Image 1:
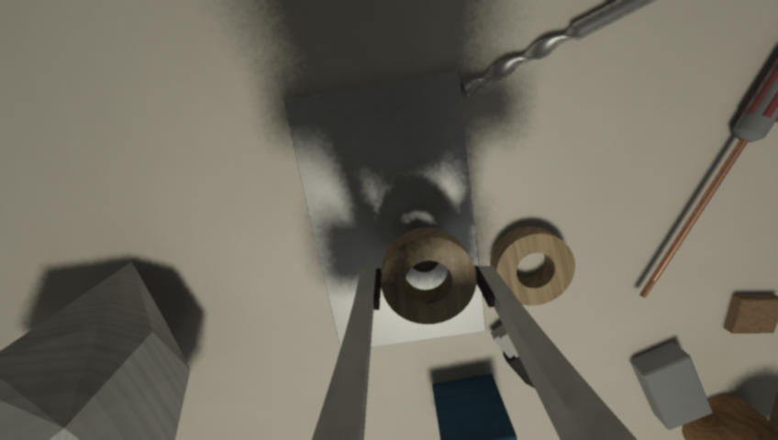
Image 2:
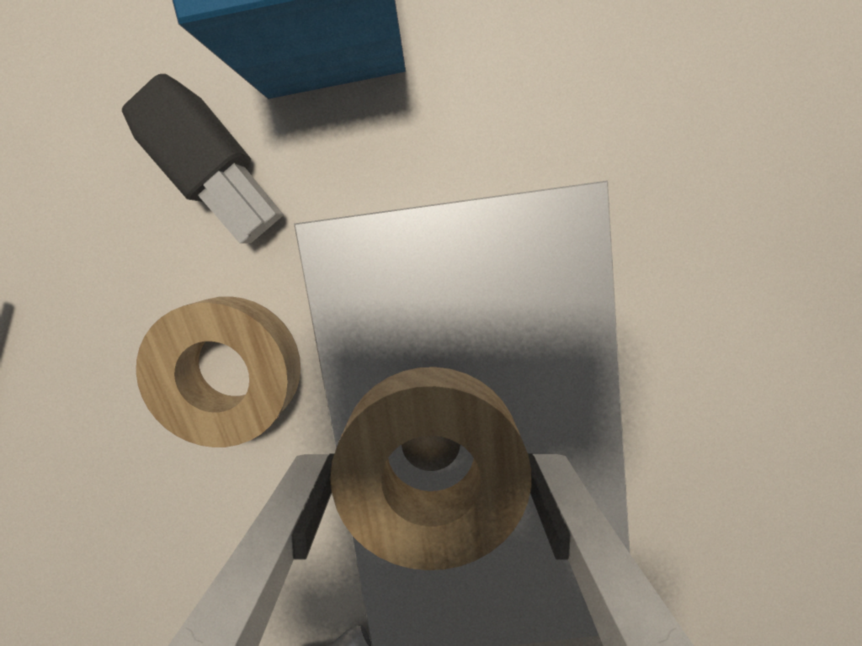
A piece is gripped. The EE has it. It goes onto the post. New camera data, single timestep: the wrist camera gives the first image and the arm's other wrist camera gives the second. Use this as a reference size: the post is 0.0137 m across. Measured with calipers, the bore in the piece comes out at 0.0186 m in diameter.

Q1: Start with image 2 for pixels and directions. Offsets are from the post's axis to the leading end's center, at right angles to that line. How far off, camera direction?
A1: 2.0 mm too close to the camera.
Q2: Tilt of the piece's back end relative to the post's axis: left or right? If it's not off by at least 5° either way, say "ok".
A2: ok
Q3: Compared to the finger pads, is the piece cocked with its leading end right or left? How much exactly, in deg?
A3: 0°
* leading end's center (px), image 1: (425, 269)
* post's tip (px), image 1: (424, 258)
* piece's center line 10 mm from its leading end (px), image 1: (428, 279)
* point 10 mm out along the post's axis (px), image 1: (426, 267)
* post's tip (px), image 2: (430, 443)
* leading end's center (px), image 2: (431, 451)
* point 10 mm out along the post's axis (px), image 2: (430, 464)
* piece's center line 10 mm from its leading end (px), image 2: (431, 475)
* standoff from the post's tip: 7.8 mm
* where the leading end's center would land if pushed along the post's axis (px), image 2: (431, 435)
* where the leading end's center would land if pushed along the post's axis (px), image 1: (424, 262)
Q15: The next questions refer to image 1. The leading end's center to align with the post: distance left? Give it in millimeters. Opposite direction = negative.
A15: -0.4
